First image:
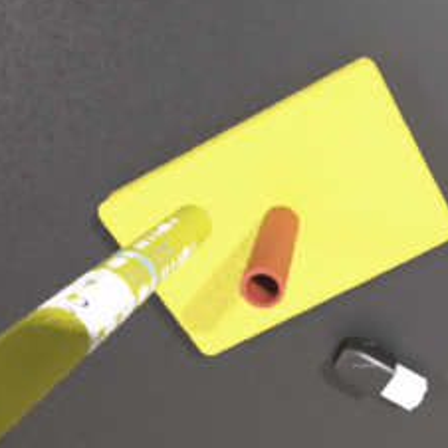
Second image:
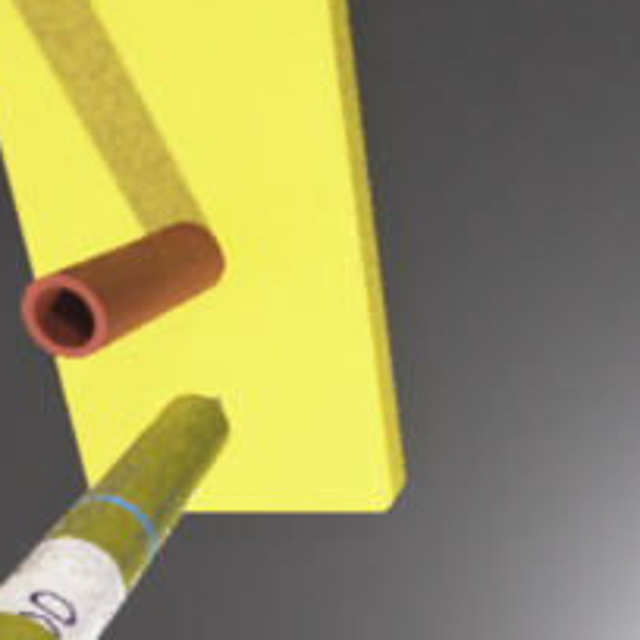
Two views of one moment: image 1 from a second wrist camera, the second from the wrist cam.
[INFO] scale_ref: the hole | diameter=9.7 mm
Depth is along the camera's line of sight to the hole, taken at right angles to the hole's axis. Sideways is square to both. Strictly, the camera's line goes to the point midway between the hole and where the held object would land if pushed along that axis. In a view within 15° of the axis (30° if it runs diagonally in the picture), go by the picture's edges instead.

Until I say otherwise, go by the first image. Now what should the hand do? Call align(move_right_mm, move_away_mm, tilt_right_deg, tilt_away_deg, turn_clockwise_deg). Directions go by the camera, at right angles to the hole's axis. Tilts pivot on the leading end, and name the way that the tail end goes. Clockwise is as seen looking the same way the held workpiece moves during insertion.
align(19.8, 24.3, 6, 5, 0)
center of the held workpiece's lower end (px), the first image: (208, 210)
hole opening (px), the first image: (262, 289)
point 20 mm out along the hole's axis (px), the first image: (253, 321)
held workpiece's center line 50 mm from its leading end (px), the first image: (137, 269)
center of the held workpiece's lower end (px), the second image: (218, 398)
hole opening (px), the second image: (64, 317)
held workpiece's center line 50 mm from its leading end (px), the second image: (121, 522)
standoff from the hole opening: 20 mm
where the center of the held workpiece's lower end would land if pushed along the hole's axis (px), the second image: (263, 363)
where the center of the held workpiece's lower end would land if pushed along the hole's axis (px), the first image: (222, 185)
